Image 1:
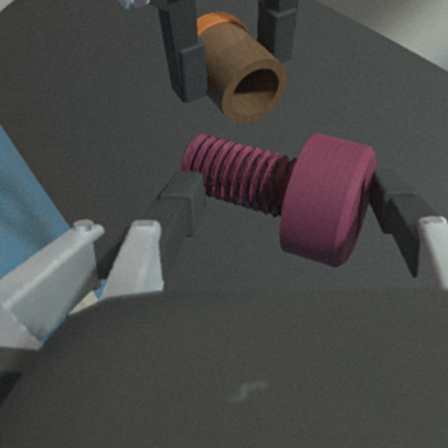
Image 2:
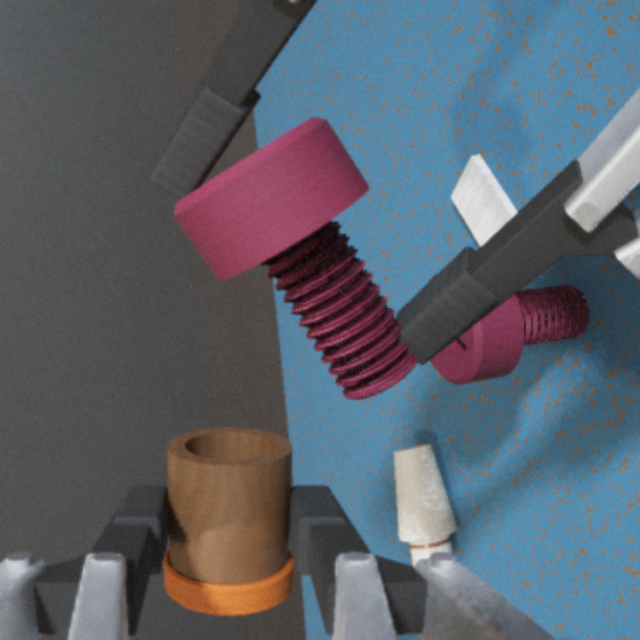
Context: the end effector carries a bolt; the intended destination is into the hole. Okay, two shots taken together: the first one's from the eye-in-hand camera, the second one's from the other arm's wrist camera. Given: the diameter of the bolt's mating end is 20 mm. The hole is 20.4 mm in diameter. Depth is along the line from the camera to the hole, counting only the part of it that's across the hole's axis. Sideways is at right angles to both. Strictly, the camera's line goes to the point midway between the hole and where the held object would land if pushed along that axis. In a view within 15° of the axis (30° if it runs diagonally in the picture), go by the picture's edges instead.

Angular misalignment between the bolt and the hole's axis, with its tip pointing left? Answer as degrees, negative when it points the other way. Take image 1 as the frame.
31
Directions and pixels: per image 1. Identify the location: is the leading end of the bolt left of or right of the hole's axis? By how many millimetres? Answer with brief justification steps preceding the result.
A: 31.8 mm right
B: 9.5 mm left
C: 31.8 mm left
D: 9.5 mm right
Tip at [194, 161], hole at [255, 92]
Gap along the axis ≈ 16.0 mm
Pushed straight in, it lands at [172, 133]
Its miss has a component of 89.6 px left
Scale that way ≈ 2.82 px/mm
Offset = 89.6 / 2.82 = 31.8 mm
Answer: C
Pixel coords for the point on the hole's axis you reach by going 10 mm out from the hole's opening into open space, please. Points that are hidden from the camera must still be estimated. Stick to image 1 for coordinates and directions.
[270, 107]
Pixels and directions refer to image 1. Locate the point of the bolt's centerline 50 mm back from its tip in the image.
[339, 203]
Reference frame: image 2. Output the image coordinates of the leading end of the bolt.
[382, 376]
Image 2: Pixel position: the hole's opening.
[229, 445]
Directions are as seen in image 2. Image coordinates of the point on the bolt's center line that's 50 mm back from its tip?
[261, 185]
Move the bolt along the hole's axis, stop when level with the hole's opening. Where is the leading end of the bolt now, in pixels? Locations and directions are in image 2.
[377, 444]
